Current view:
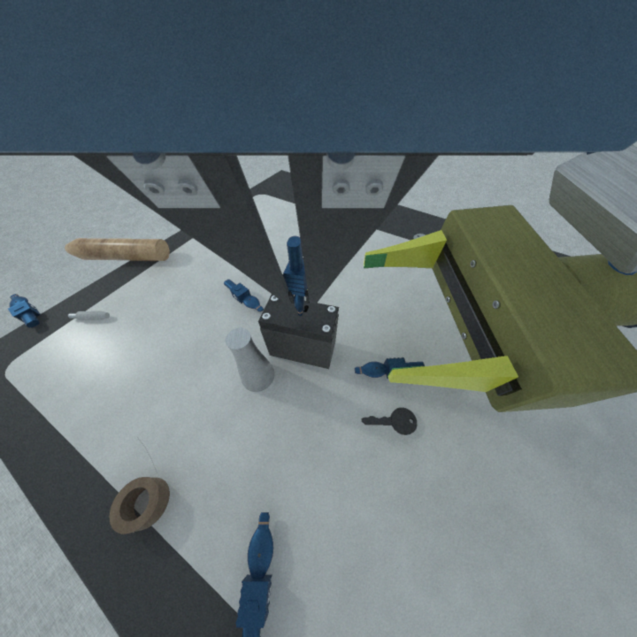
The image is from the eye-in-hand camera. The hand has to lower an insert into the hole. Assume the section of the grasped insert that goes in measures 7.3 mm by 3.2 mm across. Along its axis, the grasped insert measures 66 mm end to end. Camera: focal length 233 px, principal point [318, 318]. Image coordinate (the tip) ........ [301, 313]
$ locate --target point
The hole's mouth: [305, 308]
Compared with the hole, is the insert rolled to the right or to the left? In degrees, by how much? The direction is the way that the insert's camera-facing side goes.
Hard to tell from this view: somewhere between 27.0° left and 7.0° right. I'd look again from closer, or from another side.
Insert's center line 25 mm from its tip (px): [299, 292]
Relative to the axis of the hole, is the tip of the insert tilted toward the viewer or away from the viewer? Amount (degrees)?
0.0°
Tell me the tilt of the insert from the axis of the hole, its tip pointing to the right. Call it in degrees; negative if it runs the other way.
0.0
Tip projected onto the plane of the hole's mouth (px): [301, 319]
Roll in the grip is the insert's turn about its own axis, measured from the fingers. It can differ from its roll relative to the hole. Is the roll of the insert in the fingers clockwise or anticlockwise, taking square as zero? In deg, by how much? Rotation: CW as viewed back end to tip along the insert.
Unclear from this view: probably between 24.0° clockwise and 11.0° anticlockwise. A closer look or another angle would help.
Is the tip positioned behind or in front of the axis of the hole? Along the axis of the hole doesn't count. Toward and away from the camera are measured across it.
In front
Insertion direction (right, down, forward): [0.00, 0.59, 0.81]
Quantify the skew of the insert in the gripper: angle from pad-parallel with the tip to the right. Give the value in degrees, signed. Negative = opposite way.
-0.1
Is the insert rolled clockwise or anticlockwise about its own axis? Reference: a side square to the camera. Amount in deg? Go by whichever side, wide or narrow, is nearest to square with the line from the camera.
Can't tell exactly from this view: somewhere between 39.0° clockwise and 4.0° clockwise. I'd look again from closer, or from another side.
